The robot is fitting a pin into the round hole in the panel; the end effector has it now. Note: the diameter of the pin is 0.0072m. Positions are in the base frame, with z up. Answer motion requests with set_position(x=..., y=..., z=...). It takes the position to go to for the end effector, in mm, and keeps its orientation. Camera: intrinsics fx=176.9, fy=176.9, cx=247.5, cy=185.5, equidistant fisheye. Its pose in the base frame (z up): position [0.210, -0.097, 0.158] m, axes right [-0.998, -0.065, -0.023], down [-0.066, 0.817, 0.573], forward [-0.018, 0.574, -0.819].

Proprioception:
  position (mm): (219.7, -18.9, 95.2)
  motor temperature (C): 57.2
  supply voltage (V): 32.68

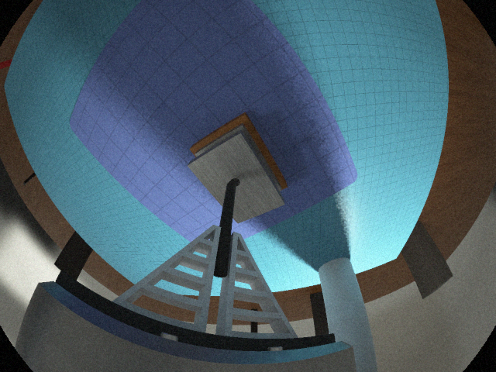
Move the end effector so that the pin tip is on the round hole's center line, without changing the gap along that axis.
set_position(x=217.5, y=-15.6, z=95.2)
